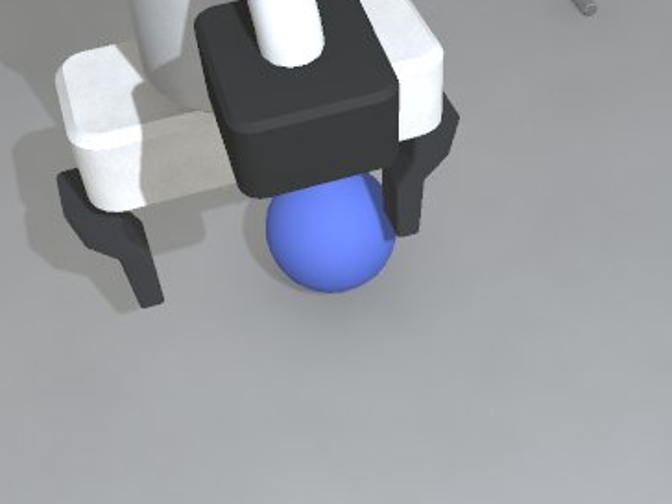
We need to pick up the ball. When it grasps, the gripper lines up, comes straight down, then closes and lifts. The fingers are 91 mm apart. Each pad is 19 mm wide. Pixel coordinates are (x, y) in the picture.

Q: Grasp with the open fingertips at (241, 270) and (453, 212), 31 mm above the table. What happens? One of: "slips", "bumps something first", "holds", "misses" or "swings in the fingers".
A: holds
